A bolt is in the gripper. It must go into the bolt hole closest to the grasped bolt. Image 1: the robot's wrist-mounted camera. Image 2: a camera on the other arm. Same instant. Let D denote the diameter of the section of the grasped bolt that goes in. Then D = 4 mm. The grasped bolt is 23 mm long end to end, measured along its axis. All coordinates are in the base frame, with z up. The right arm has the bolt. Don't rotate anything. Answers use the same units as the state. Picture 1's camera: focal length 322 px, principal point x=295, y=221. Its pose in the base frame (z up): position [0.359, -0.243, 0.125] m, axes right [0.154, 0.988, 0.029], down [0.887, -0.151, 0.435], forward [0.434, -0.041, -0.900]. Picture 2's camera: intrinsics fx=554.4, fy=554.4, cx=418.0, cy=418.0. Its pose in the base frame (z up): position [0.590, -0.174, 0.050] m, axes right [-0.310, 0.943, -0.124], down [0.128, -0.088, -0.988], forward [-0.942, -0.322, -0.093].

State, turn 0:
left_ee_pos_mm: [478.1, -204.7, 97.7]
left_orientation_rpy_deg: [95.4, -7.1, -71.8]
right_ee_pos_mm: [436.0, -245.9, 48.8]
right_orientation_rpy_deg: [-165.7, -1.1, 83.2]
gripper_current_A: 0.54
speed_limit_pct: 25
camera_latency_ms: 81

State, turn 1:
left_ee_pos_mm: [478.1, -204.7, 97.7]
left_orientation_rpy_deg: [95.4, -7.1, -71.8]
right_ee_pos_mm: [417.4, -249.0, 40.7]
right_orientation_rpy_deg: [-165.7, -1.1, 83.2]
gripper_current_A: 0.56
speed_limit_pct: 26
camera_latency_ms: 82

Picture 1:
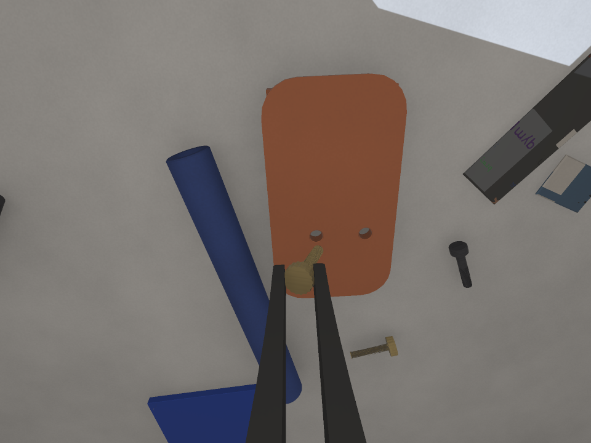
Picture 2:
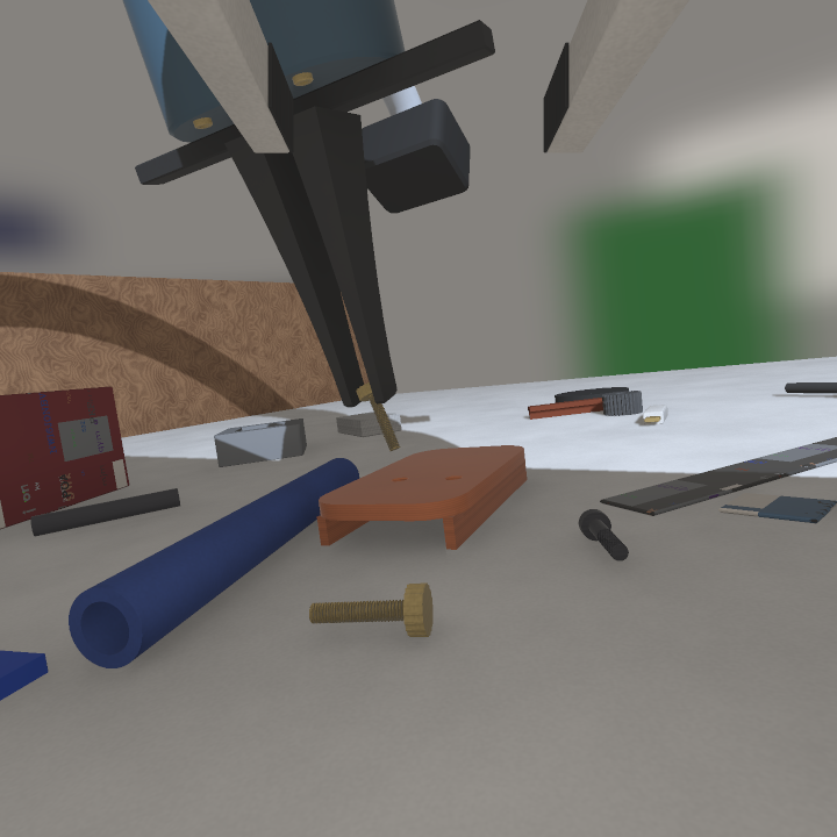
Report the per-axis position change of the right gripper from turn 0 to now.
[-18.6, -3.1, -8.1]
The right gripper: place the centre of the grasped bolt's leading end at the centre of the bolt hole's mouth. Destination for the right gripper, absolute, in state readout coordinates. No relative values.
[417.4, -248.8, 30.4]
